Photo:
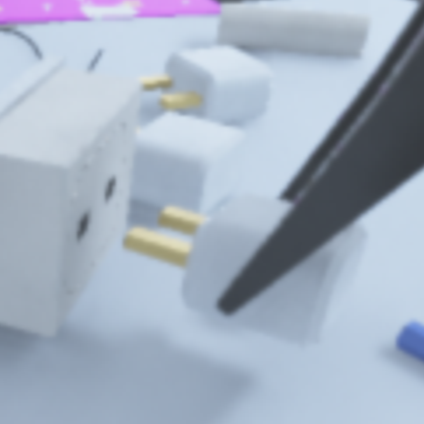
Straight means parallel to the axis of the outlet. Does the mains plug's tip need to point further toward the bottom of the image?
Yes

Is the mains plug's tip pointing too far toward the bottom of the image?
No

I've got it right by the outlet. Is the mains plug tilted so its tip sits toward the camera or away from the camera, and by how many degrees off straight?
Tip away from the camera, 8°

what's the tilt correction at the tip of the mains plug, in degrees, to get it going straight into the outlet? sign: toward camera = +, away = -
+8°

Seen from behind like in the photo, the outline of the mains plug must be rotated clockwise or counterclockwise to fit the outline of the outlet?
counterclockwise

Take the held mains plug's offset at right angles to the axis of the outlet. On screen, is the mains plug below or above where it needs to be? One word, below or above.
below

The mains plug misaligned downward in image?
Yes
